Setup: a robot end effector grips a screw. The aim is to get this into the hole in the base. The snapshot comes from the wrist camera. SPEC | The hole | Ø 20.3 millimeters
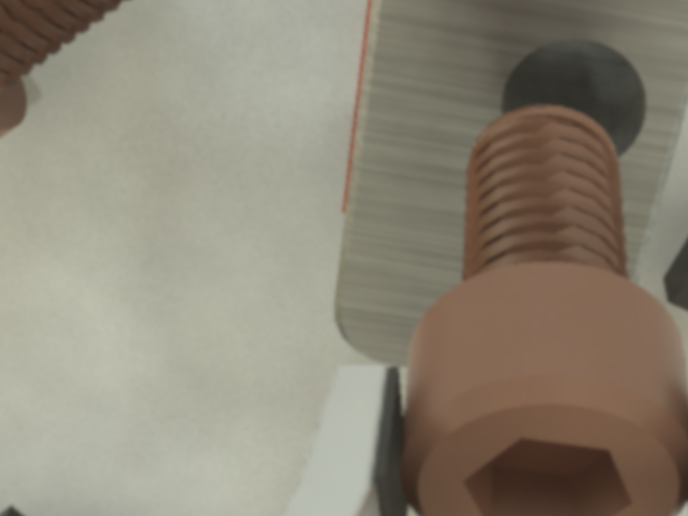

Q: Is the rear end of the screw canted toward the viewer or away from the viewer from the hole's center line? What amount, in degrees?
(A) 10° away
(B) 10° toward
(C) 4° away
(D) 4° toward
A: A
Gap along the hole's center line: 16.6 mm
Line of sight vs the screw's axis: 38°
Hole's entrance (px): (573, 108)
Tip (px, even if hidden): (542, 164)
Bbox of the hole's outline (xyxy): [501, 39, 646, 173]
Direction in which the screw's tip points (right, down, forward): [0.00, -0.73, 0.68]
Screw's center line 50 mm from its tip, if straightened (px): (545, 396)
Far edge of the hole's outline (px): (575, 173)
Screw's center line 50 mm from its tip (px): (547, 458)
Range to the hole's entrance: 20.1 cm
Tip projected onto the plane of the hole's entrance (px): (542, 108)
